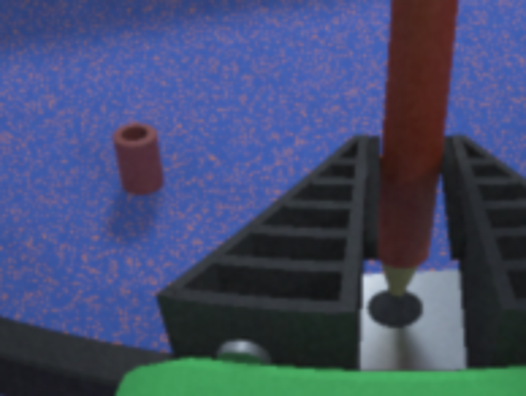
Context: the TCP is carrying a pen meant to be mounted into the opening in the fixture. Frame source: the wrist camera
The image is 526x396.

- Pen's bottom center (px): [395, 302]
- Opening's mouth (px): [395, 307]
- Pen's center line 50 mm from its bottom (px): [419, 69]
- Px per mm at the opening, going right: 5.3
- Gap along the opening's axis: 1.4 mm
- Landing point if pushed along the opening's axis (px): [395, 307]
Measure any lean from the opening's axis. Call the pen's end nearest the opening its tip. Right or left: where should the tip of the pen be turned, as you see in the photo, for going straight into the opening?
right
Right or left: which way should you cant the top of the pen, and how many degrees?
Left, 2 degrees
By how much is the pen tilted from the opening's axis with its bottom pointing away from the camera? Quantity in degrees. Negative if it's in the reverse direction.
-3
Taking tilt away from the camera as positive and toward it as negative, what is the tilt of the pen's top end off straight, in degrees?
+3°
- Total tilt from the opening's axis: 3 degrees
